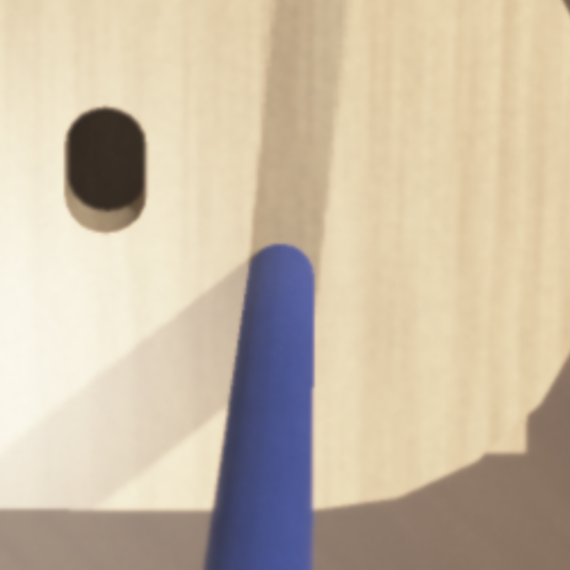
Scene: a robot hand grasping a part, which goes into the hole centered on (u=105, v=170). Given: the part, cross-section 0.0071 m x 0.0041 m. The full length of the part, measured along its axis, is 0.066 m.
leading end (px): (280, 302)
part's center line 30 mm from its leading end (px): (267, 474)
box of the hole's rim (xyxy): [63, 107, 147, 232]
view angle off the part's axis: 14°
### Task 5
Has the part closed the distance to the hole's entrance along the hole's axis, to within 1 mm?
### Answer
yes
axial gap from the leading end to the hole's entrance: 0.09 cm
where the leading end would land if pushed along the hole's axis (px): (280, 296)
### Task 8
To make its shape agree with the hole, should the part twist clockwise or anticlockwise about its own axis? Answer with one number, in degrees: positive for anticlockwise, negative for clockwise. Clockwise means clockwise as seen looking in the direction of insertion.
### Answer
0
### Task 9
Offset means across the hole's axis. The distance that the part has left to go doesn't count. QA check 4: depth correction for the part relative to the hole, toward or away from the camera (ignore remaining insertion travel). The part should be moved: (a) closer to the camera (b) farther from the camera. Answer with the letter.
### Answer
a
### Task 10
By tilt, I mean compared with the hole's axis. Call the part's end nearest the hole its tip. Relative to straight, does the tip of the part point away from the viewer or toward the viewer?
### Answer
away
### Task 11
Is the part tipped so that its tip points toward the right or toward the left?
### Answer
Its tip points toward the right.
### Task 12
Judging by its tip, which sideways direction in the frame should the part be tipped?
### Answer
Left
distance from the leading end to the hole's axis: 1.32 cm
